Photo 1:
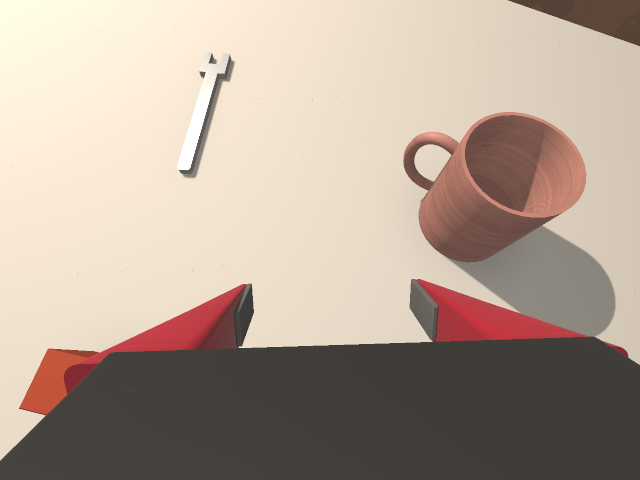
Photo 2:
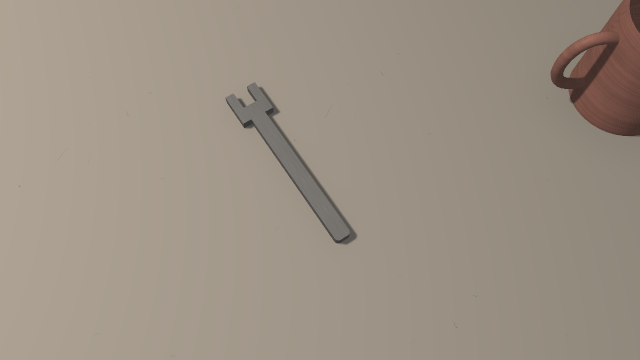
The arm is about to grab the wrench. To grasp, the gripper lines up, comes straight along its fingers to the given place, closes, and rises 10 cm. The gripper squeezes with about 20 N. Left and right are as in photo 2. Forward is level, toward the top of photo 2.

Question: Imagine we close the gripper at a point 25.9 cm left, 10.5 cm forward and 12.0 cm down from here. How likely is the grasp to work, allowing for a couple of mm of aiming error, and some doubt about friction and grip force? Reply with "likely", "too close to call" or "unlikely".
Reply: likely
